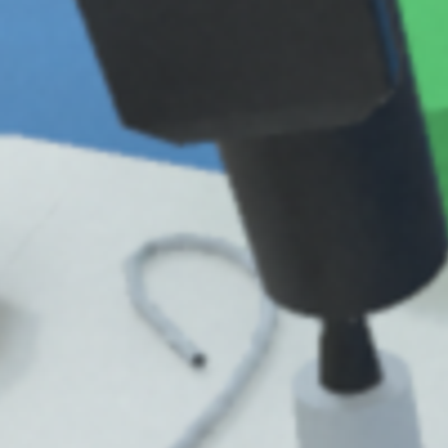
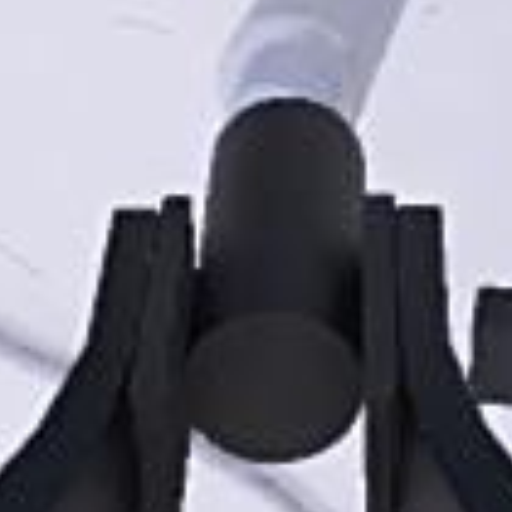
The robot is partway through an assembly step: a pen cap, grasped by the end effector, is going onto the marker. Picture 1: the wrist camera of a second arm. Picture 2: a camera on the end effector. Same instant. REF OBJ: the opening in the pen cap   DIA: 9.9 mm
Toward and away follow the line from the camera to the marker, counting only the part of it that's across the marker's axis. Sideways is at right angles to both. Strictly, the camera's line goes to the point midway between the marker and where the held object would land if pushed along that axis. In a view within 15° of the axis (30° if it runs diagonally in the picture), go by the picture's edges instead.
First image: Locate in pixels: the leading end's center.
x=356, y=261
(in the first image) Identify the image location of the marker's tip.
x=340, y=295
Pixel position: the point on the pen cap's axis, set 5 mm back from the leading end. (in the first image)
x=338, y=193
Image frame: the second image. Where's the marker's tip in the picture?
x=252, y=159
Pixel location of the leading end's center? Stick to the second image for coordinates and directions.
x=288, y=162
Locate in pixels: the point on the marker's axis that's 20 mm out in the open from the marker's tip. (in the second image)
x=195, y=271
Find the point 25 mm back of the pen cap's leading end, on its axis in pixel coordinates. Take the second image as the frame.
x=275, y=346
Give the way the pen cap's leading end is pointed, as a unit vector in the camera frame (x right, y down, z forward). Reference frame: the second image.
[-0.02, -0.41, 0.91]
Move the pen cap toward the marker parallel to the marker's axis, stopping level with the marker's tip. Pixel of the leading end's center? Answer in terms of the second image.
x=298, y=140
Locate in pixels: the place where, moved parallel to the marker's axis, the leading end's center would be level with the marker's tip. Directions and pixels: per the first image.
x=364, y=323
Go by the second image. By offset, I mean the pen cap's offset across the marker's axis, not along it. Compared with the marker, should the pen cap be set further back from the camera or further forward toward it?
Further back
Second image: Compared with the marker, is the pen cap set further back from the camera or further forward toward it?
Further forward
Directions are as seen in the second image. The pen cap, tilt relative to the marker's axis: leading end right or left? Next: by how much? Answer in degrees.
left, 10°
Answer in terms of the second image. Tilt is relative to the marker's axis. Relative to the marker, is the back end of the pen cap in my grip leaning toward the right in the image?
Yes
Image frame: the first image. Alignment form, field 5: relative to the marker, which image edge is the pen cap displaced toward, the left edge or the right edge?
Right edge
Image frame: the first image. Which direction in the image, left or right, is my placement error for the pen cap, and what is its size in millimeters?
Right, 1.3 mm
